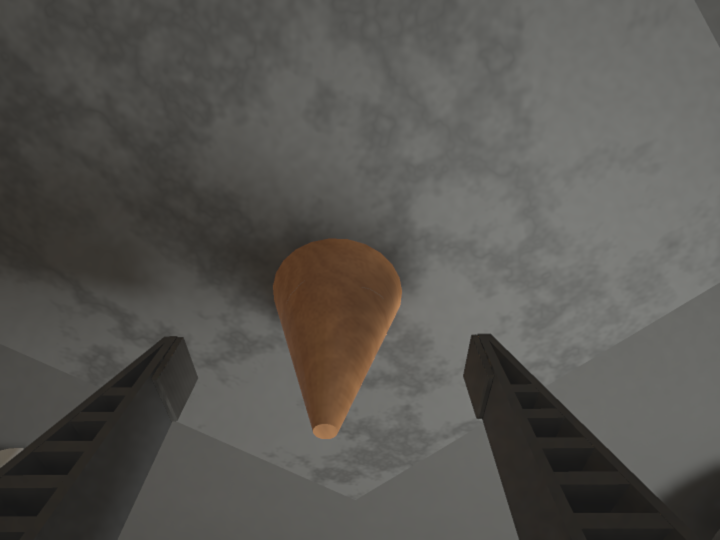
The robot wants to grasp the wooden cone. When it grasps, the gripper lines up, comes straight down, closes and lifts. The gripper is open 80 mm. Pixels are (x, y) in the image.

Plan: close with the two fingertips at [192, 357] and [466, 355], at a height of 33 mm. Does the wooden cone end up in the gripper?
Yes.
